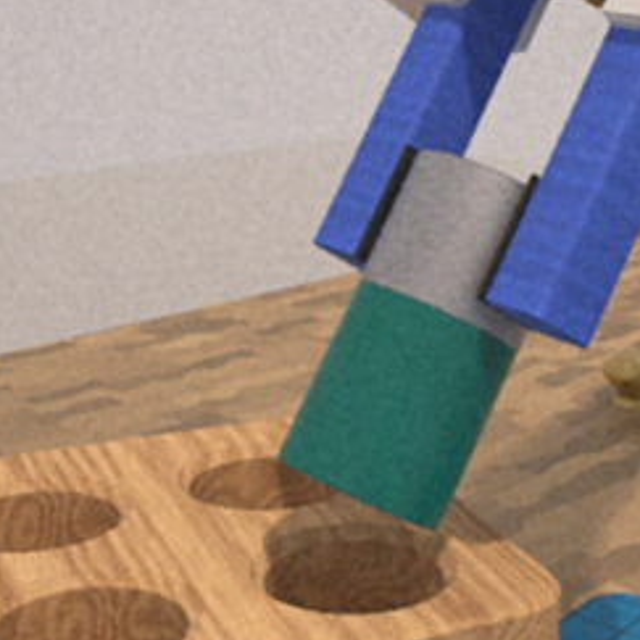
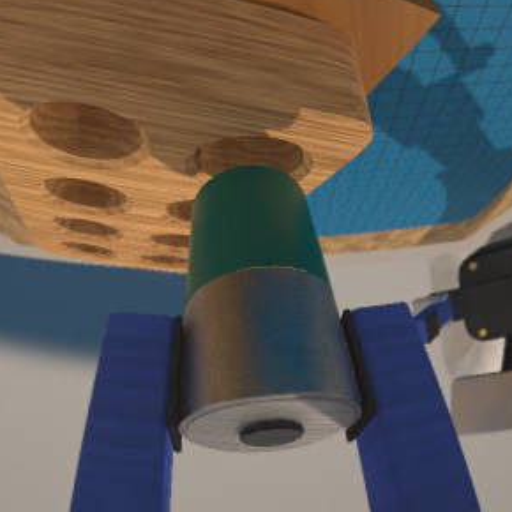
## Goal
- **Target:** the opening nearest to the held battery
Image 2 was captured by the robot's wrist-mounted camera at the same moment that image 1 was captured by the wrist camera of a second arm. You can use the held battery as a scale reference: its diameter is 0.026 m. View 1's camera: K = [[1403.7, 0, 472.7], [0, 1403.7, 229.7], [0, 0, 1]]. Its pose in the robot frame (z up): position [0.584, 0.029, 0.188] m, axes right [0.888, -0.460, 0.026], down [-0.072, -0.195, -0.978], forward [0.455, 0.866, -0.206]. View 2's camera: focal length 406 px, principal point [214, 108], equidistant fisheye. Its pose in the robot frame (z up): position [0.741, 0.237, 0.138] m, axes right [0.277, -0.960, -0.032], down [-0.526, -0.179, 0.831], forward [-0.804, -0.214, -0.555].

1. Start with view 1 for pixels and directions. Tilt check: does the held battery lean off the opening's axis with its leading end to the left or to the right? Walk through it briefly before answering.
Leading end at [356, 495]
50 mm back along its center line: [497, 187]
If it were straight, that would be at [359, 154]
The difference has a component of 143.6 px to the right
At about 6.92 px/mm, that's 143.6 / 6.92 = 20.8 mm
Its rear end leans asin(20.8 / 50) = 25° that way, so its leading end points to the left
Answer: left

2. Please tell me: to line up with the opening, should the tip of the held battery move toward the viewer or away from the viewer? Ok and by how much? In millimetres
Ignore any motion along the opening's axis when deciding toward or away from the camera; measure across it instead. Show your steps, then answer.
View 1: leading end at [356, 495], opening at [354, 565]
View 2: leading end at [249, 212], opening at [248, 168]
Let g be the gap along the axis, d the offset away from view 1's camera, and s the offset to the right in view 1
s ≈ 0.2 mm
In view 1 it looks 9.9 mm out along the axis: 0.9 g + 0.43 d = 9.9
In view 2 it looks 0.2 mm across the axis (right is positive): -0.73 d + 0.69 s = 0.2
Solving: g = 11.0 mm, d = -0.1 mm
Answer: away, 0.1 mm

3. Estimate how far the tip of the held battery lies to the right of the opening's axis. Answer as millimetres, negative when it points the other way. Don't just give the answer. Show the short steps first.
Leading end at [356, 495], opening at [354, 565]
Gap along the axis ≈ 11.1 mm
Pushed straight in, it lands at [355, 565]
Its miss has a component of 1.1 px to the right
Scale that way ≈ 6.83 px/mm
Offset = 1.1 / 6.83 = 0.2 mm
Answer: 0.2

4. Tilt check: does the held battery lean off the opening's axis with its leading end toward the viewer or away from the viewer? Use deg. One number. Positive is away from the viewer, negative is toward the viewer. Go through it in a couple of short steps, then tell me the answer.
If it were straight, the held battery would be seen about 67° from end-on
It's seen about 87° from end-on
Its rear end leans 87 - 67 = 20° away from the viewer, so its leading end points toward the viewer
Answer: -20
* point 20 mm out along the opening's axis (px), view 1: [355, 436]
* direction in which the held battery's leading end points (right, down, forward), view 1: [-0.41, 0.90, -0.15]
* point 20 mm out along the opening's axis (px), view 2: [248, 250]
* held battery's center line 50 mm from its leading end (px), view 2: [271, 430]
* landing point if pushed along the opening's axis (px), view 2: [249, 167]
